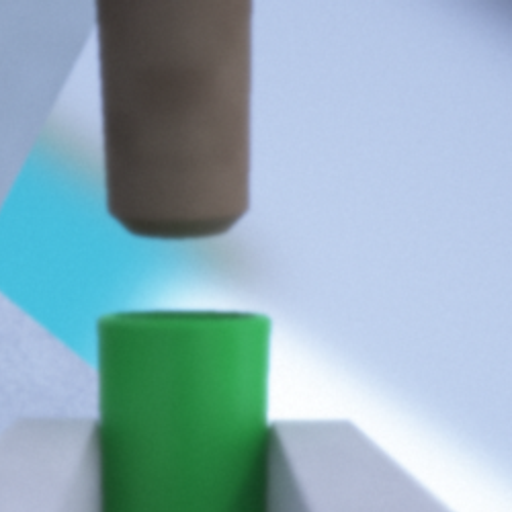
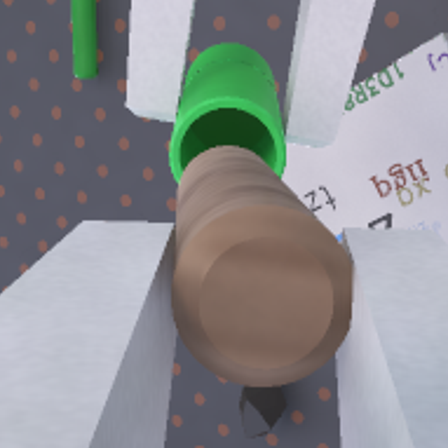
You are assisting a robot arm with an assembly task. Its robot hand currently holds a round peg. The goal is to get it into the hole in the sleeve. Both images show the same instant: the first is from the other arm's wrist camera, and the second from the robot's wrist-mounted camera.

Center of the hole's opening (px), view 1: (184, 314)
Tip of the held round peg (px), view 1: (178, 230)
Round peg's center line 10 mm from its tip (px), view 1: (176, 101)
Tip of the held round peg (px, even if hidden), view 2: (227, 195)
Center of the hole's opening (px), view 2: (228, 156)
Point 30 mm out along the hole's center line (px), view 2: (225, 234)
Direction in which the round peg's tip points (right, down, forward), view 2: [-0.08, -0.25, 0.96]
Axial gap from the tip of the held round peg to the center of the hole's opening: 6.8 mm
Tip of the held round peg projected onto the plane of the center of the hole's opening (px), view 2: (227, 179)
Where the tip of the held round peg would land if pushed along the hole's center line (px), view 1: (179, 312)

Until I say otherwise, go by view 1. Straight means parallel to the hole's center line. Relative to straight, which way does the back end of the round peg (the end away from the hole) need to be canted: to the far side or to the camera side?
Far side

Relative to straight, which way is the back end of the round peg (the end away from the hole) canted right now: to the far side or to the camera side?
Camera side

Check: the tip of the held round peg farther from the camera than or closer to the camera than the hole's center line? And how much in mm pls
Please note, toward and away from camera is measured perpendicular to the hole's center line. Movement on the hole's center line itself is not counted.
Farther, 2.9 mm

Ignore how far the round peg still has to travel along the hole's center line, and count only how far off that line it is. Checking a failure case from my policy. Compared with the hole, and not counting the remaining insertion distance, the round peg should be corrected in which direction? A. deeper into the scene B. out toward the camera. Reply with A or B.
B
